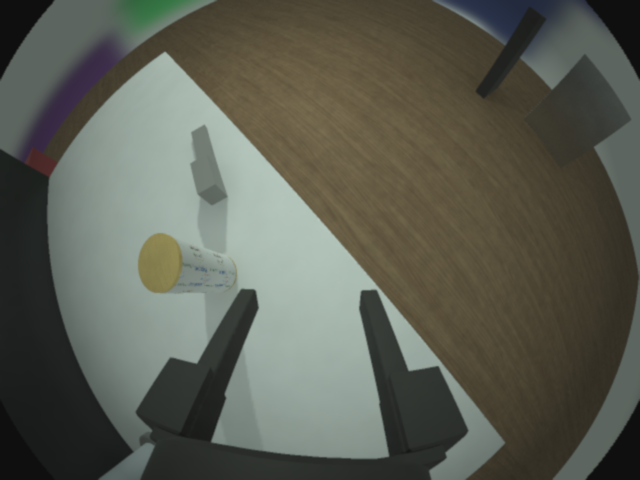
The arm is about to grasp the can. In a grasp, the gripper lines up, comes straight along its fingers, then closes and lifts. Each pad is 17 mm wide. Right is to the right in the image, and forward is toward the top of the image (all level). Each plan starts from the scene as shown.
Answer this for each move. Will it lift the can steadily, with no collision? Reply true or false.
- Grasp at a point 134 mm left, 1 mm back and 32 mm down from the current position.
false
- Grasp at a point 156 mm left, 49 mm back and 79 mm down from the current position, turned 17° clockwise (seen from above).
false
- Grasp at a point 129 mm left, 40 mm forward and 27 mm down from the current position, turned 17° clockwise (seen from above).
true
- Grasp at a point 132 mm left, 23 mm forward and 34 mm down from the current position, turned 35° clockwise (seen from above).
true
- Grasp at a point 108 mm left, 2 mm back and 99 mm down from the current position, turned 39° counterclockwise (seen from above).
false
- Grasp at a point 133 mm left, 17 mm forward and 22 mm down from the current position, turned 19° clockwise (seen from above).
true
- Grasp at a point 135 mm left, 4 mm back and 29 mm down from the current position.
false
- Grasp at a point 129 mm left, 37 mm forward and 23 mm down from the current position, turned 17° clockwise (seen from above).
true
